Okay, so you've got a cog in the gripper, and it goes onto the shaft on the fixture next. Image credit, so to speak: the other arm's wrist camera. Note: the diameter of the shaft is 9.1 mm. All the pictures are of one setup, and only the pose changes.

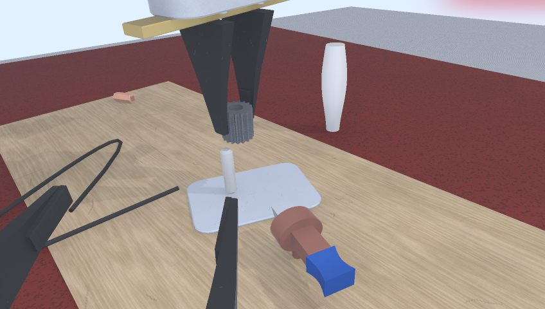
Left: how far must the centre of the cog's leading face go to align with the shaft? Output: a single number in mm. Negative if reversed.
10.2
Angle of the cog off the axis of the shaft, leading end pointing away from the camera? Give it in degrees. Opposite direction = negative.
4
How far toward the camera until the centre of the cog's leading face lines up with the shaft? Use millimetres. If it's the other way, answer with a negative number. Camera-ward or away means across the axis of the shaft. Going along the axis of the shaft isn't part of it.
9.7
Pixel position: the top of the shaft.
(225, 149)
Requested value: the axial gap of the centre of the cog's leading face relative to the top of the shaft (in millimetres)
4.8 mm

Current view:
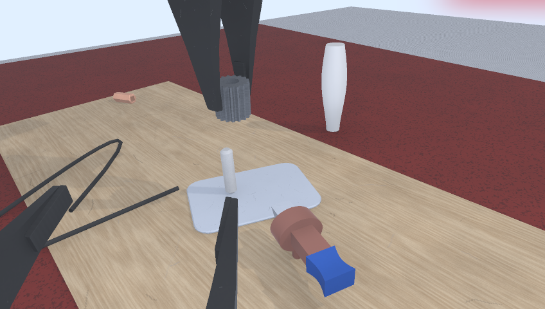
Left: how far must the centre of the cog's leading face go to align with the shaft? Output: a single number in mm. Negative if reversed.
8.1
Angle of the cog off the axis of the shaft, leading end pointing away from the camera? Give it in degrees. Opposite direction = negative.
3
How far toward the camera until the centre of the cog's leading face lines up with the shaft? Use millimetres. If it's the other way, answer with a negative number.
-8.7
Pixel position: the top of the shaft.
(225, 149)
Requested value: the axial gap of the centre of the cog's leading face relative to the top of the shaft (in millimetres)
29.6 mm

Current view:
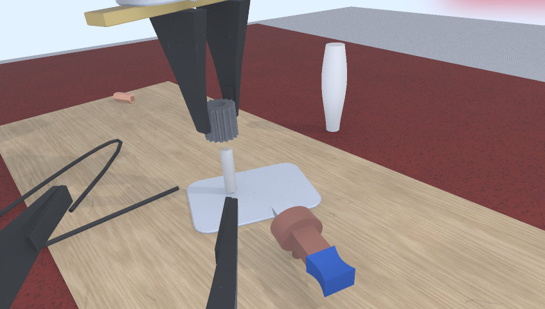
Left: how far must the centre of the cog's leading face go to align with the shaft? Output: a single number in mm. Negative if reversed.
-1.6
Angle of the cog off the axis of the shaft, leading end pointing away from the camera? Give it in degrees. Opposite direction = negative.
0
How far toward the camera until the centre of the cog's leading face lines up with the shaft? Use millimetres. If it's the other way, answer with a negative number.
-1.0
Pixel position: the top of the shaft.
(225, 149)
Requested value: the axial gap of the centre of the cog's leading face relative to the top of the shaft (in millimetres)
11.9 mm

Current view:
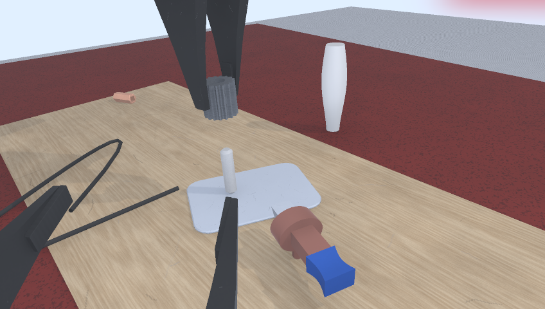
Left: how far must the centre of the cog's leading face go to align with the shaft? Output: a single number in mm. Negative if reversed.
0.0
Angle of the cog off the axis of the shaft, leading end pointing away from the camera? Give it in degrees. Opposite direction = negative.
0
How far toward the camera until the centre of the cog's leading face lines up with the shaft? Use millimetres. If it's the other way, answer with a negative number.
0.0
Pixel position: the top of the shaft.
(225, 149)
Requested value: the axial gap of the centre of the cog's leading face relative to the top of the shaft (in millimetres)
27.8 mm

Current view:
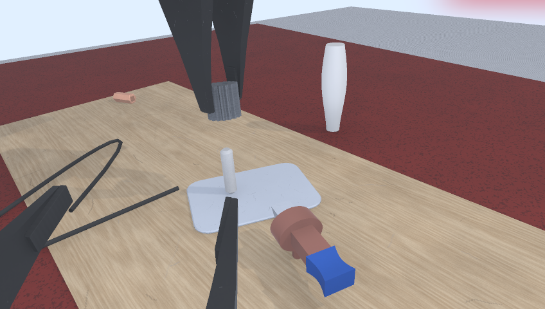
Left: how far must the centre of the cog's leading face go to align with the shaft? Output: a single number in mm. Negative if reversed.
2.2
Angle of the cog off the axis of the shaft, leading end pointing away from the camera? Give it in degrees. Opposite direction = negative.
-10
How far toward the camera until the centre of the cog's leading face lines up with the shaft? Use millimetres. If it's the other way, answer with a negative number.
4.1
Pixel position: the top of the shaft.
(225, 149)
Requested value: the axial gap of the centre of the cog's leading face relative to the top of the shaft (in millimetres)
23.4 mm

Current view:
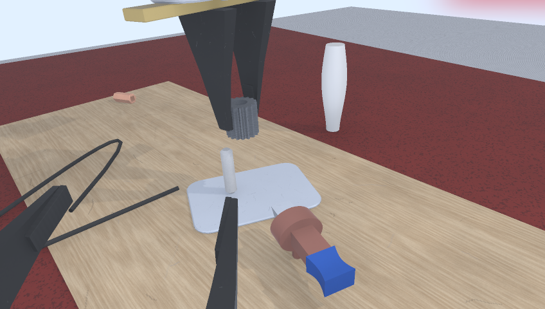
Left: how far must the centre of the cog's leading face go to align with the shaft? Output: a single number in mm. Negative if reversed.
13.6
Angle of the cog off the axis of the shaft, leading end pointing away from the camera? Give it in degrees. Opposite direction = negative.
0
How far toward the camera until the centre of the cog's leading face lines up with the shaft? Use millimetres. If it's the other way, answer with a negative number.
3.0
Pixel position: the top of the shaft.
(225, 149)
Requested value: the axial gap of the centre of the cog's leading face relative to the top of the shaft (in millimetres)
10.1 mm

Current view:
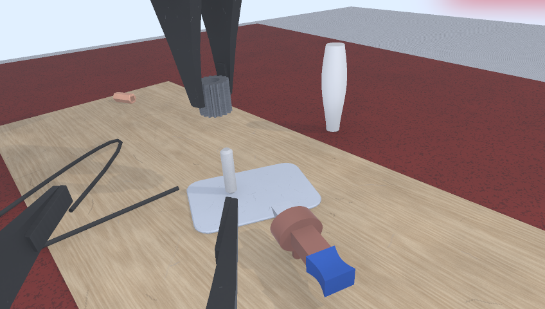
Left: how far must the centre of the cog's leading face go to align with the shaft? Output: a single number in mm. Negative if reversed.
-3.4
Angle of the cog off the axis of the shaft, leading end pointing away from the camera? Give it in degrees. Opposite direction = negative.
0
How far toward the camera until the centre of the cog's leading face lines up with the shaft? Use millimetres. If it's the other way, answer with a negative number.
14.1
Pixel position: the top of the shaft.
(225, 149)
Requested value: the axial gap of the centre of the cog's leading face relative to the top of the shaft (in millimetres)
24.6 mm

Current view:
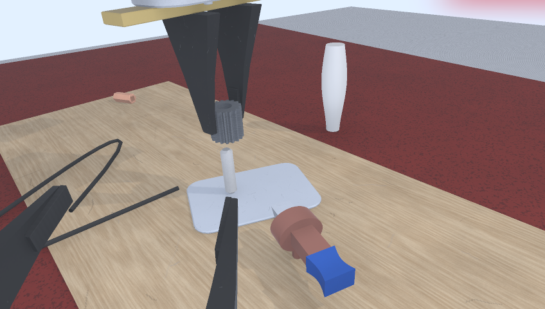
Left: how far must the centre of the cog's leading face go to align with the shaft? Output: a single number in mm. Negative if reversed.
2.4
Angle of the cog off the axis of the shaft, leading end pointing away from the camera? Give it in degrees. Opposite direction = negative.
2
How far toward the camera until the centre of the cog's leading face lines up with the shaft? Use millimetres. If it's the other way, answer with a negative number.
1.9
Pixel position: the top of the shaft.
(225, 149)
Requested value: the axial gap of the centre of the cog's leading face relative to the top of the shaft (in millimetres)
9.3 mm
